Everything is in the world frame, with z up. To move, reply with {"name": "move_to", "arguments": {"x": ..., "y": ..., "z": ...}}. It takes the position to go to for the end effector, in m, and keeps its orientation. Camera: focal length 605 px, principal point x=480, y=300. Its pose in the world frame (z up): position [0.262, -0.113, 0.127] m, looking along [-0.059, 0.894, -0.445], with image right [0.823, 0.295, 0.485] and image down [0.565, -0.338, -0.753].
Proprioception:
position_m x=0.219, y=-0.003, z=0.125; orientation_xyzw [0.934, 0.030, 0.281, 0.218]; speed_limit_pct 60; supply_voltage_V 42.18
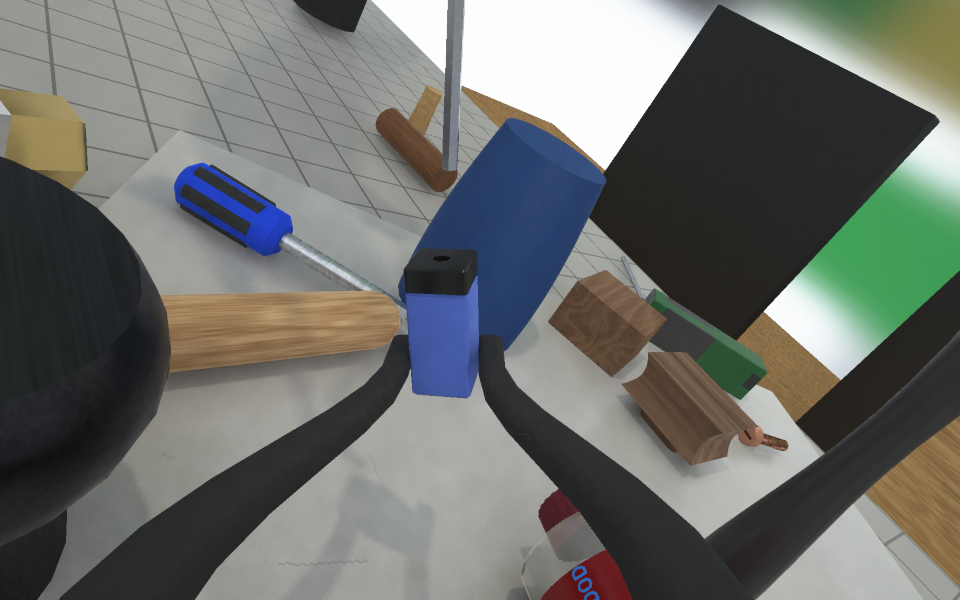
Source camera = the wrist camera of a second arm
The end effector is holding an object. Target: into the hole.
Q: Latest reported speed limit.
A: 60%
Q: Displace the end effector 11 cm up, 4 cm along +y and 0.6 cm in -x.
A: {"name": "move_to", "arguments": {"x": 0.213, "y": 0.037, "z": 0.235}}
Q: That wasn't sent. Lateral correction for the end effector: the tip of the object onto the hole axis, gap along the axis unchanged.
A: {"name": "move_to", "arguments": {"x": 0.219, "y": -0.011, "z": 0.125}}
